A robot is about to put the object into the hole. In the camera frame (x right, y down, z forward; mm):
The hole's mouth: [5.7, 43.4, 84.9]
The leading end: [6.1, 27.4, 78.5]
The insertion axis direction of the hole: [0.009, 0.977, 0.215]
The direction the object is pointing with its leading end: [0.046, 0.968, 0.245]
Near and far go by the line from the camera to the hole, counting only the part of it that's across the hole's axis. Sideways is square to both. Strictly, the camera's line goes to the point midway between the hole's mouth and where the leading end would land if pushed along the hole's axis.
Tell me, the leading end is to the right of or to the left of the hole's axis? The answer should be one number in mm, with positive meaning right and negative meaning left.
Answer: 0.7
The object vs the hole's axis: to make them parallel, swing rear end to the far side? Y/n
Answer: Yes
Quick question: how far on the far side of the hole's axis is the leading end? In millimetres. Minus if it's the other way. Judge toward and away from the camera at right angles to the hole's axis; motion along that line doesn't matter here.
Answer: -2.8
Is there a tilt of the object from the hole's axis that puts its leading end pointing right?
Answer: Yes
